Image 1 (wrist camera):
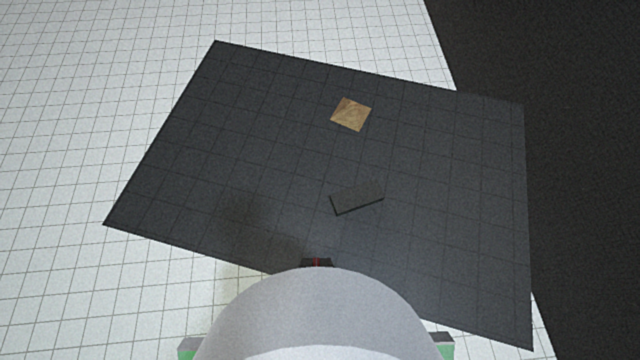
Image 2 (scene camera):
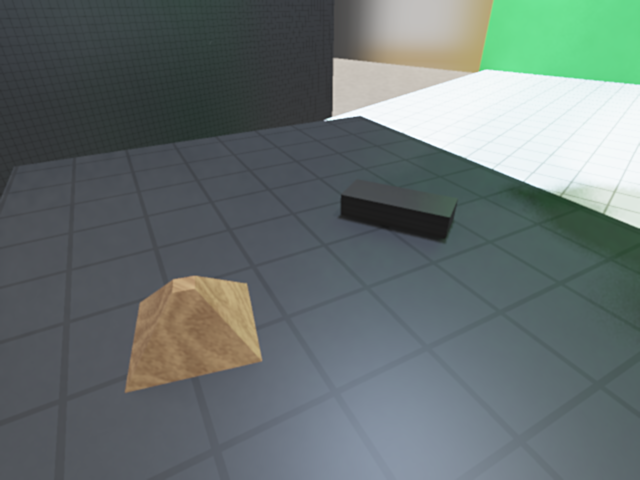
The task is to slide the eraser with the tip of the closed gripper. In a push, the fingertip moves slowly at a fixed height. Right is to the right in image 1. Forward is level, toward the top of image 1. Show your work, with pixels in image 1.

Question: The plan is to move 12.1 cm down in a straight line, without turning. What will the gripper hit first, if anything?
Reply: Path of the gripper's tip: (316, 261) to (316, 274)
Height above the table: 11.3 cm to -0.9 cm
After 11.2 cm, a finger hits the table at (317, 275).
Answer: The table
